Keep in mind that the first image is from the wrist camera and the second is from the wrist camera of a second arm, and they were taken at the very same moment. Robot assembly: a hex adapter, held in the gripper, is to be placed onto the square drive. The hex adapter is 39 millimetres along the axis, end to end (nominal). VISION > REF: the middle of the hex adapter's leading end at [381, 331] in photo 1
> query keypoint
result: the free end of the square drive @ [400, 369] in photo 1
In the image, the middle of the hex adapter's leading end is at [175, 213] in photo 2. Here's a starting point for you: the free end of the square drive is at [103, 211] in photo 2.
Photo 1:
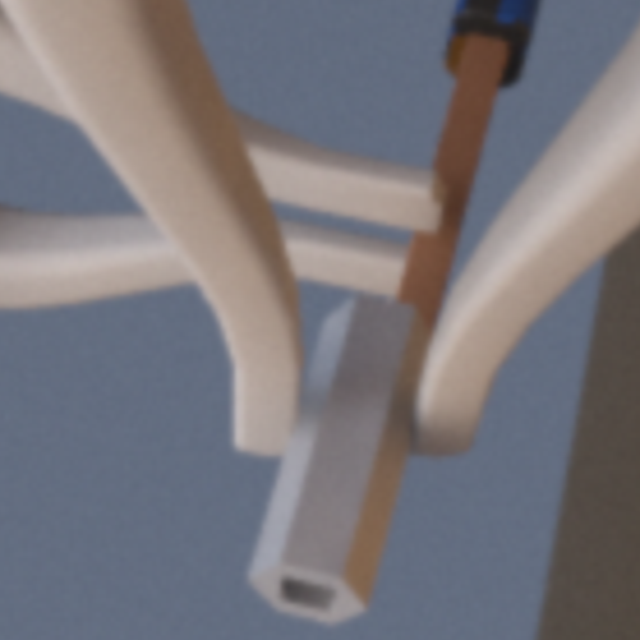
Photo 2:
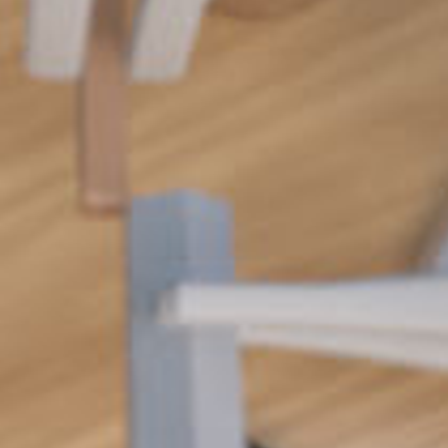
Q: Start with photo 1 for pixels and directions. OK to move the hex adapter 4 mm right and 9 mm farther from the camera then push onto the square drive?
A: Yes. It's already straight, so go ahead.
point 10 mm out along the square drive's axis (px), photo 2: [104, 279]
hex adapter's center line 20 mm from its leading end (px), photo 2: [180, 357]
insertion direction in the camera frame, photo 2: [0.01, -0.95, 0.31]
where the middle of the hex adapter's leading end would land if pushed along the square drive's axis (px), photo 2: [174, 200]
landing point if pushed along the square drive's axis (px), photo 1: [384, 320]
